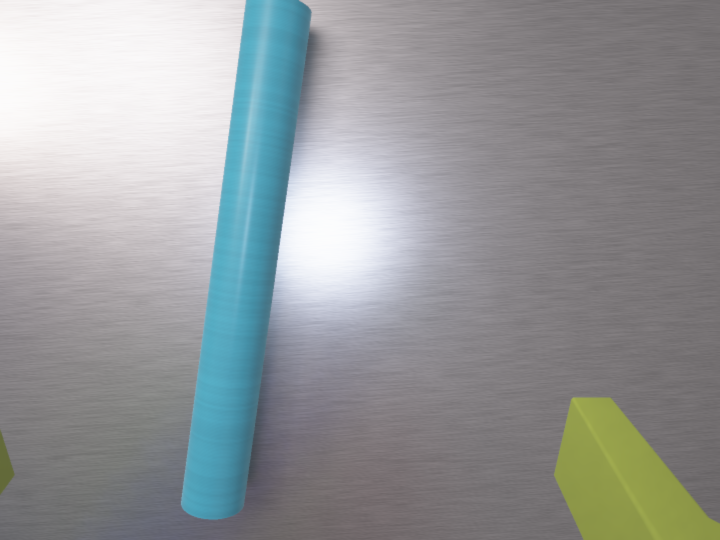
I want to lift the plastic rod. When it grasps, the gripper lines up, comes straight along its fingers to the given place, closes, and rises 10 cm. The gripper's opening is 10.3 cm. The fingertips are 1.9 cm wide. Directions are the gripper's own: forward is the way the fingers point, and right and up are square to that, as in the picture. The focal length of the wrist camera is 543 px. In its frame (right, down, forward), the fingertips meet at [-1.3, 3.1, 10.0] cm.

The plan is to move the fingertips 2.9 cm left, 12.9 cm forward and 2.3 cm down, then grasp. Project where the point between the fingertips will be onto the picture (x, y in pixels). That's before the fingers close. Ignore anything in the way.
[249, 264]

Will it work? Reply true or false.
true

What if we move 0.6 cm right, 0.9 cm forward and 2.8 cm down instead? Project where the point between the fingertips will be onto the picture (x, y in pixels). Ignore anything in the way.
[323, 510]

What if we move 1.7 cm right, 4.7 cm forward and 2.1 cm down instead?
[366, 381]

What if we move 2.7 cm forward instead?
[296, 356]

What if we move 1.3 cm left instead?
[218, 438]

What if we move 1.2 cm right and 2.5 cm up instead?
[352, 319]
